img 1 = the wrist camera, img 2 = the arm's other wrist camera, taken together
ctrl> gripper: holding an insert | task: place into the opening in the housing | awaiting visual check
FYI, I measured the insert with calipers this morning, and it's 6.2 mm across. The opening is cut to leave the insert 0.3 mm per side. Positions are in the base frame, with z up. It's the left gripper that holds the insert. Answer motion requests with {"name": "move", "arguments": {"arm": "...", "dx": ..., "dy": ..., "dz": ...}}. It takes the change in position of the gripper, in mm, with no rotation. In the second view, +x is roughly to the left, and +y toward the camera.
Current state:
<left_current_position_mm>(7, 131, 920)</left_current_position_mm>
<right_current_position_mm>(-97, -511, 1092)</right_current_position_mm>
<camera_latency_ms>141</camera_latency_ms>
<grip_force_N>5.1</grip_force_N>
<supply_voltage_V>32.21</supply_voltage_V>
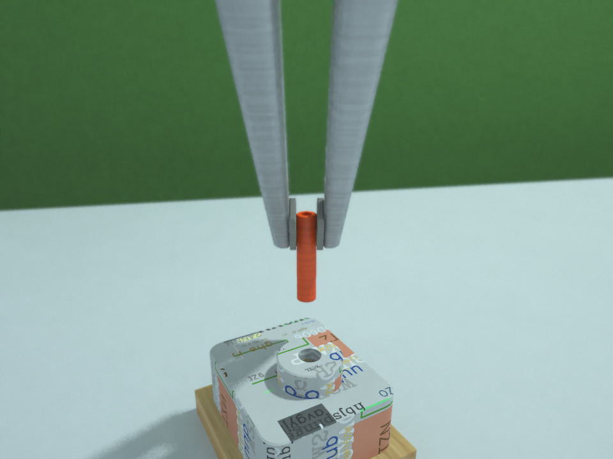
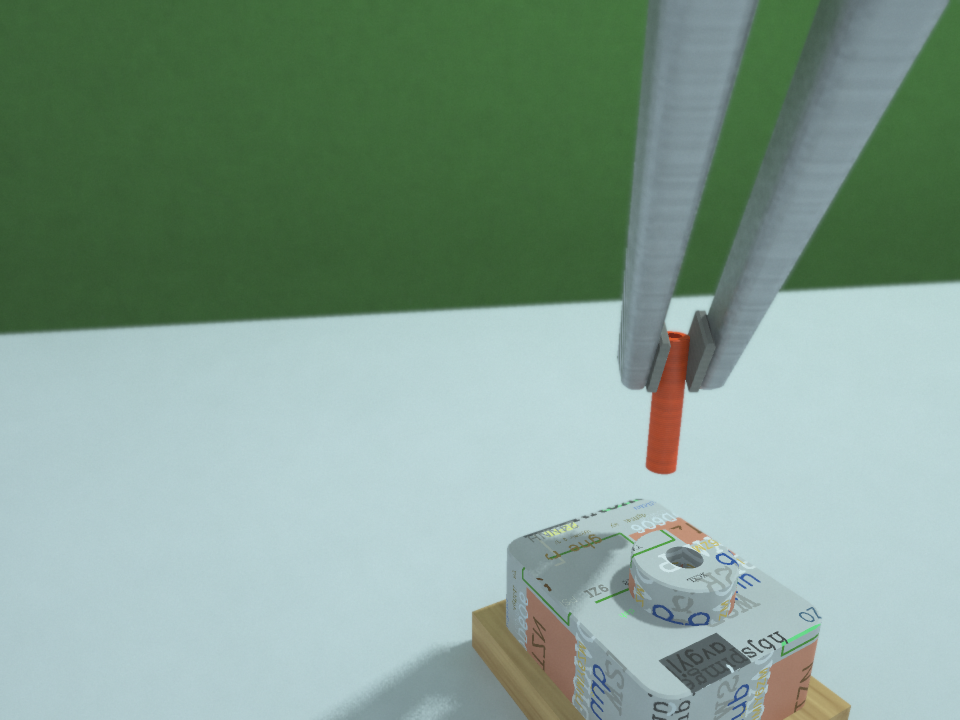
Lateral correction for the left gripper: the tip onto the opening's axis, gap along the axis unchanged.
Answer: {"name": "move", "arguments": {"arm": "left", "dx": -3, "dy": 17, "dz": 0}}

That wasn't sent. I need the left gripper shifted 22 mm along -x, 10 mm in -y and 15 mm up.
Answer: {"name": "move", "arguments": {"arm": "left", "dx": -22, "dy": -10, "dz": 15}}
